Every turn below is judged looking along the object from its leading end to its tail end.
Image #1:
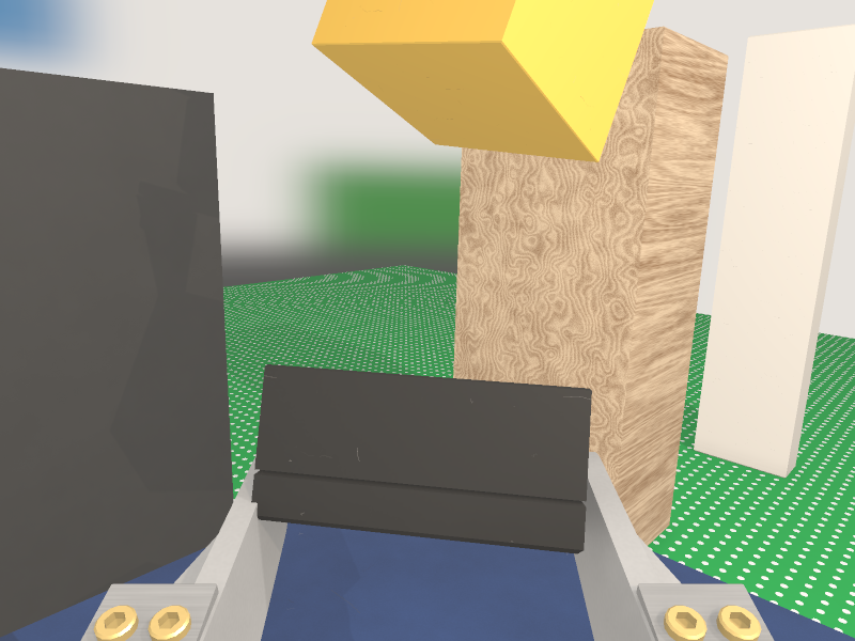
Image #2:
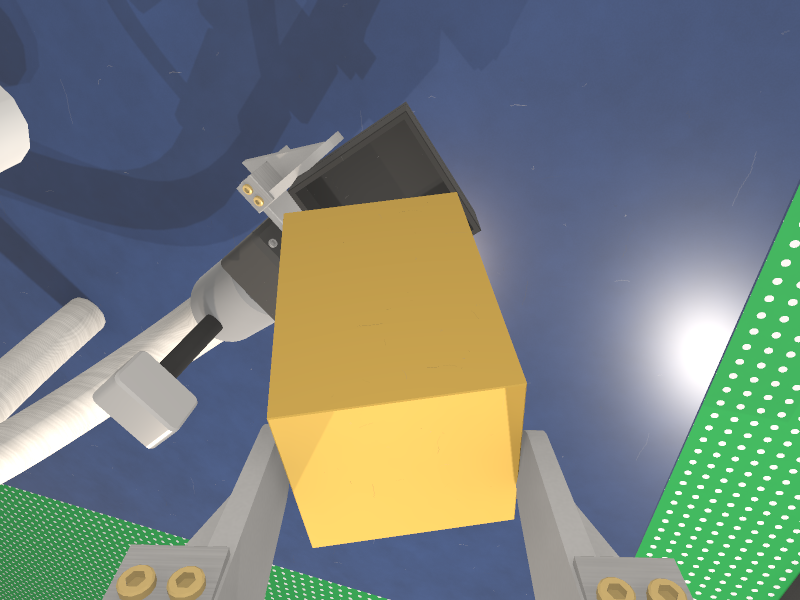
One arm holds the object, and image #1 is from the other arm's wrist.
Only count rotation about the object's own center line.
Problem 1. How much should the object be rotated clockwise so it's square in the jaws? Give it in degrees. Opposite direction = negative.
-5
